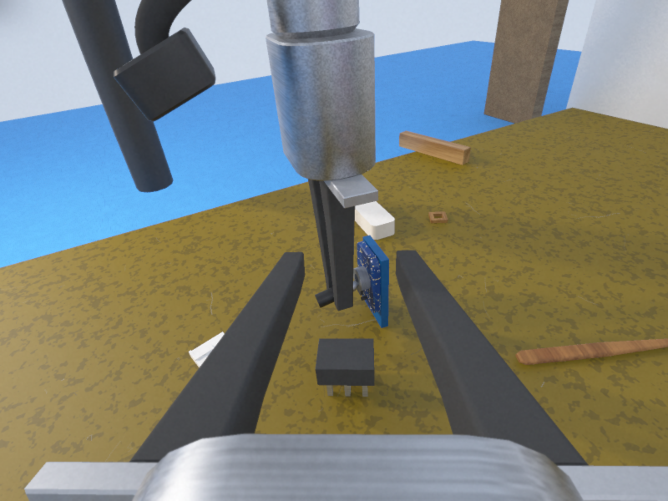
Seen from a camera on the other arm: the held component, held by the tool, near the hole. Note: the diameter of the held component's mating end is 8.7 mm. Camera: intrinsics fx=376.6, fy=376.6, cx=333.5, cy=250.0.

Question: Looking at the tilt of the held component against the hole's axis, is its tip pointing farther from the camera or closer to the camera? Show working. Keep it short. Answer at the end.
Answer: If it were straight, the held component would be seen about 75° from end-on
It's seen about 84° from end-on
Its back end leans 84 - 75 = 9° farther from the camera, so its tip points closer to the camera
Final answer: Closer

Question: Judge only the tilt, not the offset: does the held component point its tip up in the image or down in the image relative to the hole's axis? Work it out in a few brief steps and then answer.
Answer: Tip at (357, 283)
30 mm back along its center line: (321, 299)
If it were straight, that would be at (320, 294)
The difference has a component of 5.9 px down in the image
At about 1.34 px/mm, that's 5.9 / 1.34 = 4.4 mm
Its back end leans asin(4.4 / 30) = 8° that way, so its tip points up in the image
Final answer: Up
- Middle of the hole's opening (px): (356, 279)
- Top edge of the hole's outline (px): (355, 274)
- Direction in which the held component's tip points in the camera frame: [0.91, -0.40, 0.09]
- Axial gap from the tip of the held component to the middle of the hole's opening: 1.1 mm
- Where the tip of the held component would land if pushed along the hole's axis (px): (358, 283)
